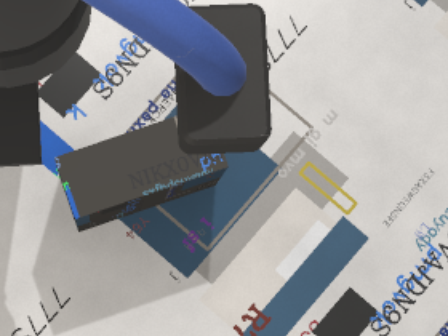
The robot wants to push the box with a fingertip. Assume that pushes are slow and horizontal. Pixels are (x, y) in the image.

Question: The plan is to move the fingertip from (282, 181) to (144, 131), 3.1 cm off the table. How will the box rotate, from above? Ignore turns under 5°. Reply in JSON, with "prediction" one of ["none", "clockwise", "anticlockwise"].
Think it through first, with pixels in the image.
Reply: In the image, it goes mostly left.
The center of mass is at (139, 172).
The push's line passes above the center of mass.
Pushing left, above the center of mass, turns it counterclockwise.
Answer: {"prediction": "anticlockwise"}
